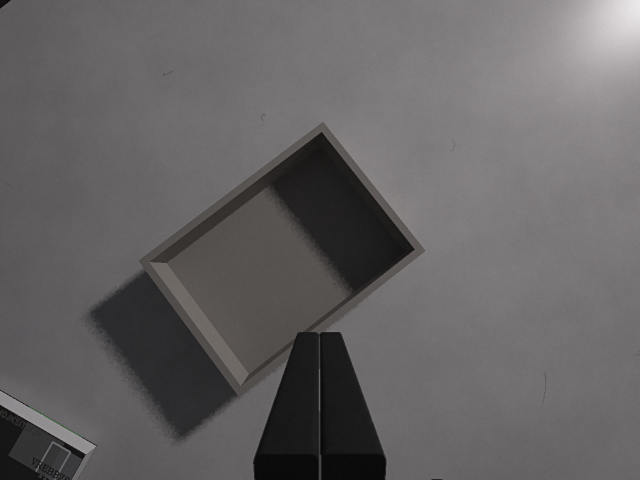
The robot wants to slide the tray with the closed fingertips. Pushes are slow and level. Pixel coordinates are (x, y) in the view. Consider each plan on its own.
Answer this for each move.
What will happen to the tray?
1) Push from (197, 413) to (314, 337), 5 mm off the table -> It slides, and turns counterclockwise by about 30° (seen from above).
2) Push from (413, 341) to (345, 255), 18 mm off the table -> It slides, and turns counterclockwise by about 15° (seen from above).
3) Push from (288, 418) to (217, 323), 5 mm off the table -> It slides, and turns clockwise by about 25° (seen from above).
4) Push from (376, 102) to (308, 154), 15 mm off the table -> It slides, and turns counterclockwise by about 10° (seen from above).
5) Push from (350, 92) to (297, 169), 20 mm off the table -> It slides, and turns counterclockwise by about 10° (seen from above).
